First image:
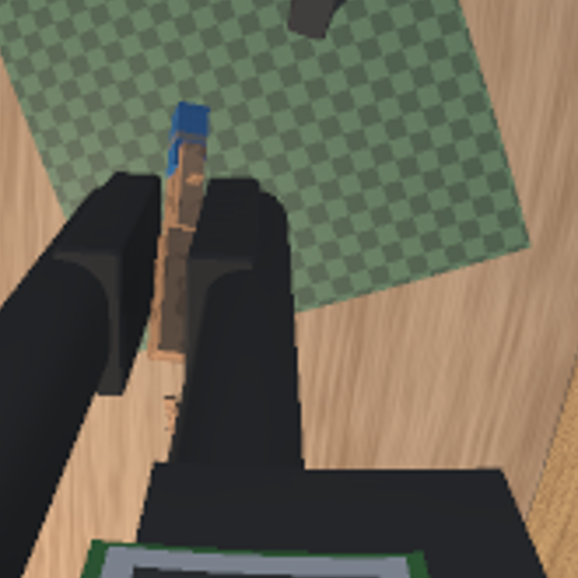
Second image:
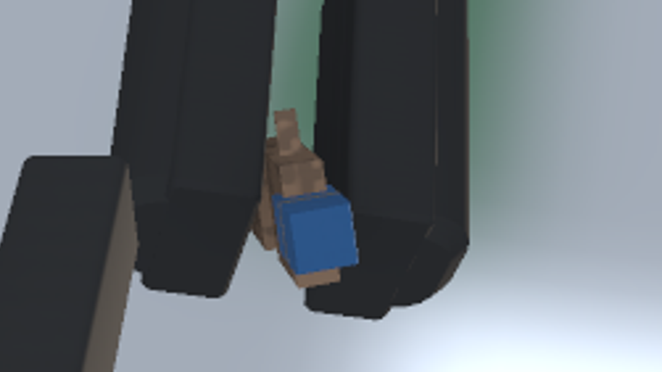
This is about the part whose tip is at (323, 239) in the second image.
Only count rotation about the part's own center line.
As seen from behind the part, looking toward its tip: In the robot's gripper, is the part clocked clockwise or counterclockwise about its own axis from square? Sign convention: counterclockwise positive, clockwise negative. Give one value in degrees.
-18
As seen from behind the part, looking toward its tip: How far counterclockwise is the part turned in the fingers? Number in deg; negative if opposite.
-18
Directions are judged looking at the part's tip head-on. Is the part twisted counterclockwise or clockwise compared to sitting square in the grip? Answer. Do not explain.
counterclockwise
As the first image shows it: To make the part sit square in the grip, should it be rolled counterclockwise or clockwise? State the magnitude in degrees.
counterclockwise, 18°
